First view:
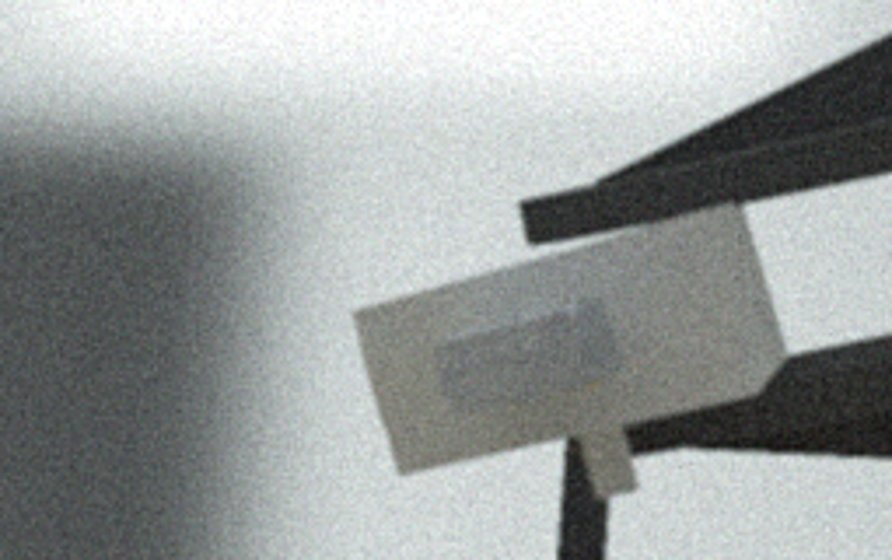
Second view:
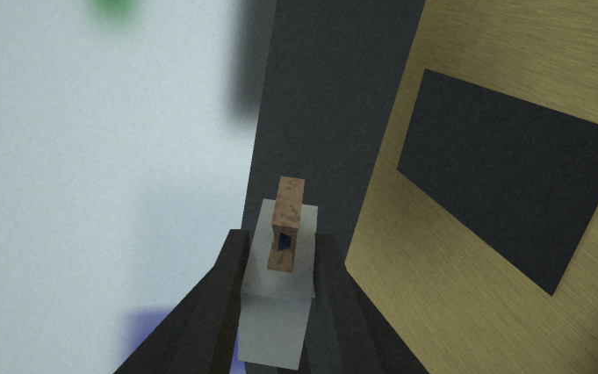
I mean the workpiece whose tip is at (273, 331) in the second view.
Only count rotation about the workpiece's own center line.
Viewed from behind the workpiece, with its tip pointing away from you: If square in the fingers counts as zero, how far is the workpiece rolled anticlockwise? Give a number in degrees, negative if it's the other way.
-5
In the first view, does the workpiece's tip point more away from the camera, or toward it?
toward
